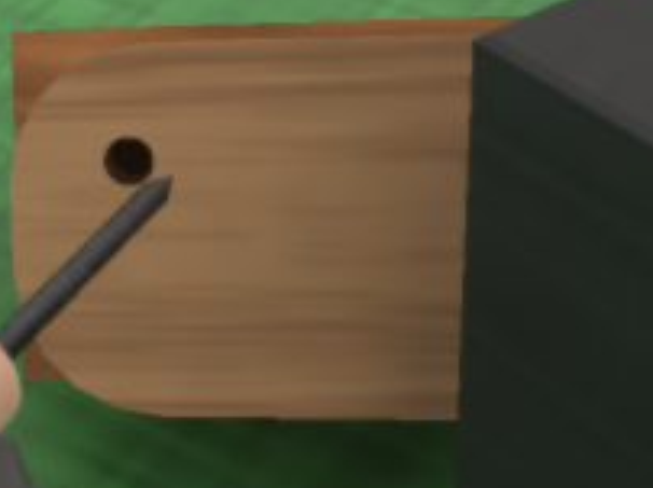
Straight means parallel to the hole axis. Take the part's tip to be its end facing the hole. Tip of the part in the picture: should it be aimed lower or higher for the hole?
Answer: lower
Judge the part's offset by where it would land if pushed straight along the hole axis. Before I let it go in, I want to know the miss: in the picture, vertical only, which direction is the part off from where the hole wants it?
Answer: Down
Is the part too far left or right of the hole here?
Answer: right
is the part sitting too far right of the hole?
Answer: yes
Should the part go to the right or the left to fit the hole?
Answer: It should go to the left.
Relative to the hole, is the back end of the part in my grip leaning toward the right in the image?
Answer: No
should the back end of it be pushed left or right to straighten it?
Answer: right
